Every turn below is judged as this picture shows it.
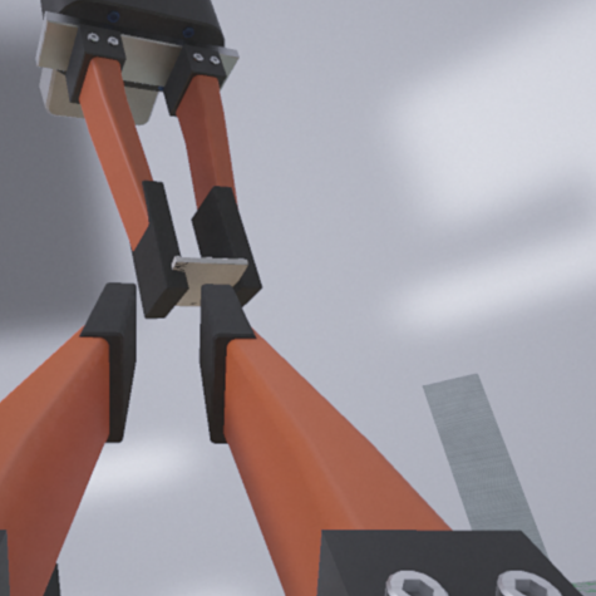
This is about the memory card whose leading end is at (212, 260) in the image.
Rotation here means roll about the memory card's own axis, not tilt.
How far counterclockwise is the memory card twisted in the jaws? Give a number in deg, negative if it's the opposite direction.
-8
